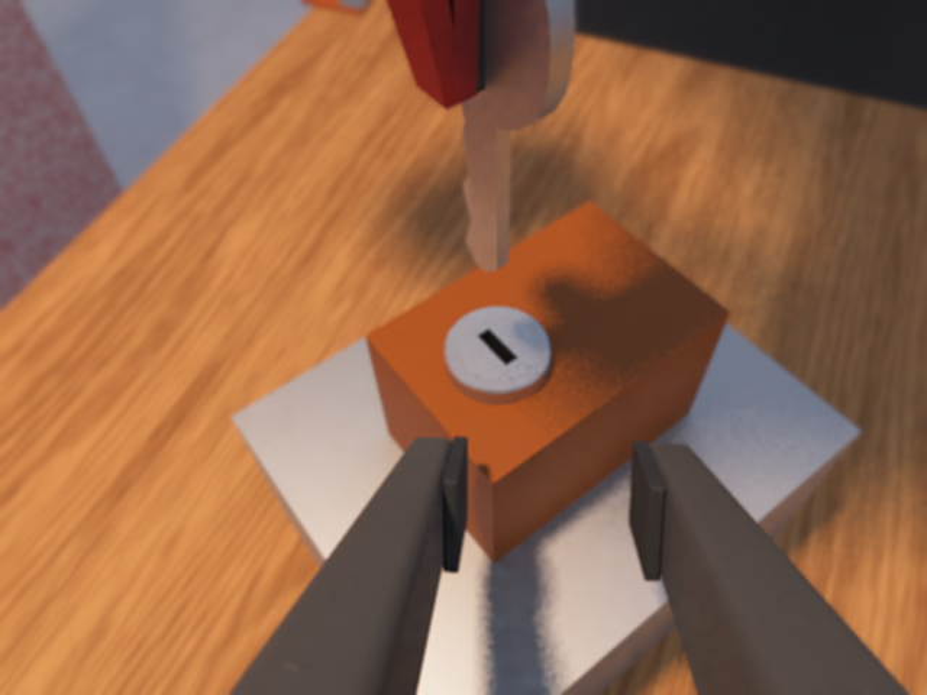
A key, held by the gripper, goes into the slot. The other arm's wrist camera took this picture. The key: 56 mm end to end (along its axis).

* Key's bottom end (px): [486, 264]
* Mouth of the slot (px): [497, 346]
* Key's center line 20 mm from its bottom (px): [484, 164]
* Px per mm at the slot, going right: 5.5
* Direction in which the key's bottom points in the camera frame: [0.04, 0.58, 0.81]
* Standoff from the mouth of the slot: 2.38 cm
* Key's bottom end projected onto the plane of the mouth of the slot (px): [487, 352]

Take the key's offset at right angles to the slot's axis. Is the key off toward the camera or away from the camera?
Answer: toward the camera

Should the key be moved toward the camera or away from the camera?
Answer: away from the camera
